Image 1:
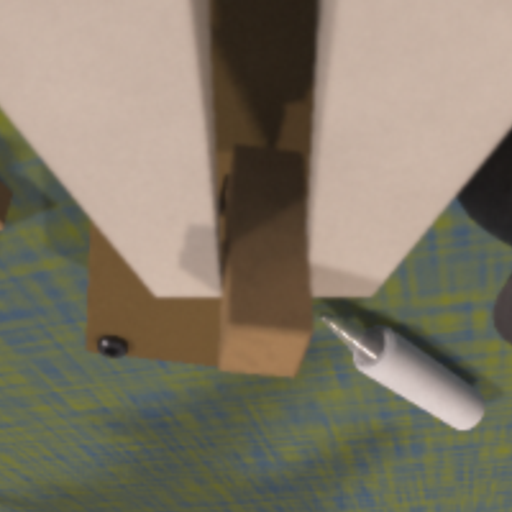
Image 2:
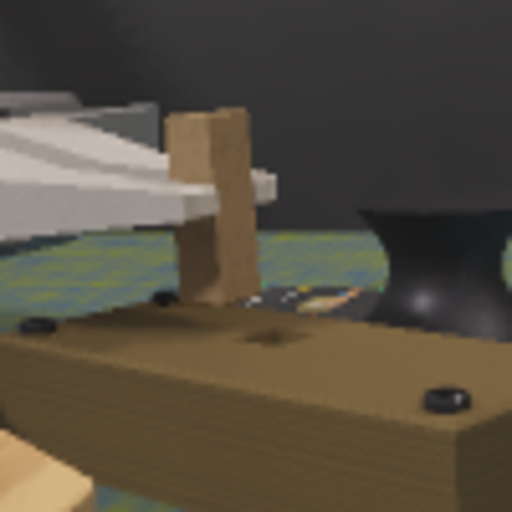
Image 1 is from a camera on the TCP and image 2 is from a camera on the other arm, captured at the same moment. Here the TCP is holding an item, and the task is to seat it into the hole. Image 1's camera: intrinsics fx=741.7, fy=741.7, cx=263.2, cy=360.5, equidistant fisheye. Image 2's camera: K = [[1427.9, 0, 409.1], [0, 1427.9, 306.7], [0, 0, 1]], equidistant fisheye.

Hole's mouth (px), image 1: (250, 199)
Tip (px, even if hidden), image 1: (263, 170)
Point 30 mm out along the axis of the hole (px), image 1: (246, 377)
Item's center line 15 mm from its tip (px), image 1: (263, 255)
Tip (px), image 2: (221, 300)
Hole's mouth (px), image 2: (275, 337)
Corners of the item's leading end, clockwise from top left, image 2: (184, 303), (220, 295), (257, 297), (222, 306)
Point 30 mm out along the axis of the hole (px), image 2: (267, 139)
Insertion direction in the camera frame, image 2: [0.03, 0.98, 0.19]
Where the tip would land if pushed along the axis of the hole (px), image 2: (222, 329)
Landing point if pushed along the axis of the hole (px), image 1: (263, 146)

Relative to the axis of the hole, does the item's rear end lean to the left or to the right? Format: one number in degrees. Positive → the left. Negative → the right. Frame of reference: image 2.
2

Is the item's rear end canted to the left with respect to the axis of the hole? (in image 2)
Yes

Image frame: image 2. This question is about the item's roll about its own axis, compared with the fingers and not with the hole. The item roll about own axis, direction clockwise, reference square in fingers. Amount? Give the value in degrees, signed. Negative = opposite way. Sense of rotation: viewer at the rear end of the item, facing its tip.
10

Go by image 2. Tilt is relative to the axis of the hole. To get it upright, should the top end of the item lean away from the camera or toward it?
toward

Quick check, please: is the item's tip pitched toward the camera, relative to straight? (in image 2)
Yes

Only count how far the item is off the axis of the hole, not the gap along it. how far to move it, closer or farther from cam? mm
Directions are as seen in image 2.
closer, 8 mm

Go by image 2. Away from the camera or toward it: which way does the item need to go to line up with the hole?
toward
